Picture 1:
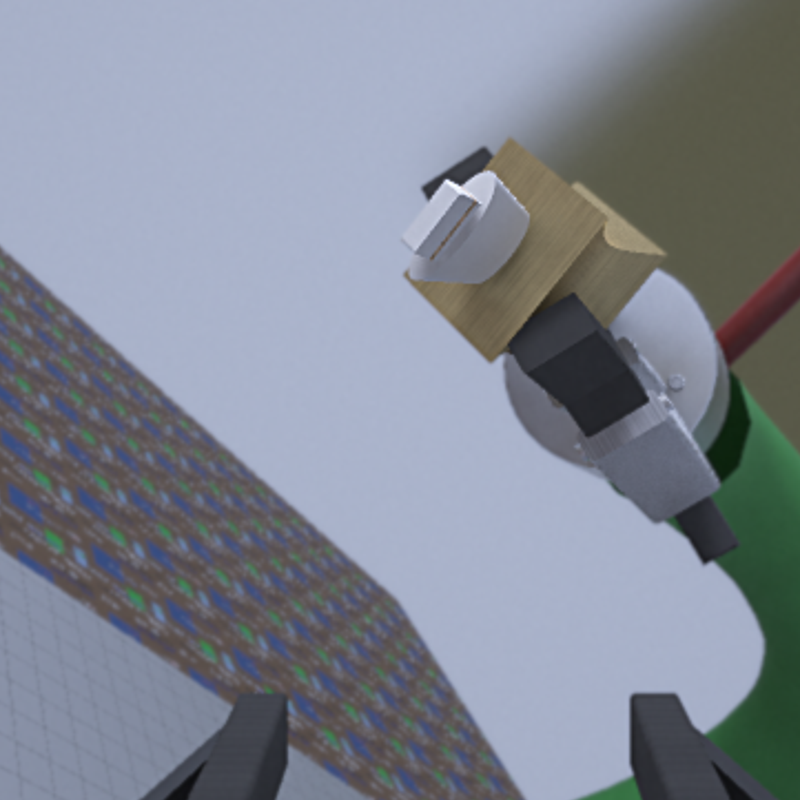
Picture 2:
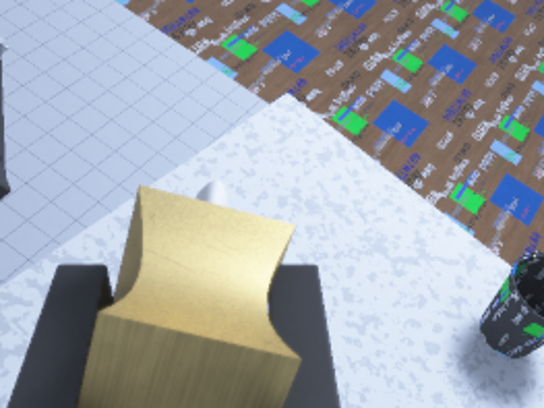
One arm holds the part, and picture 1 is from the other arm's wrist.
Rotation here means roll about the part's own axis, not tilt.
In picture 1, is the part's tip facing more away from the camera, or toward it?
toward
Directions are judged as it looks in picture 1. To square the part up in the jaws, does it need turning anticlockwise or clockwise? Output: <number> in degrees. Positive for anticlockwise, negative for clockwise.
-16
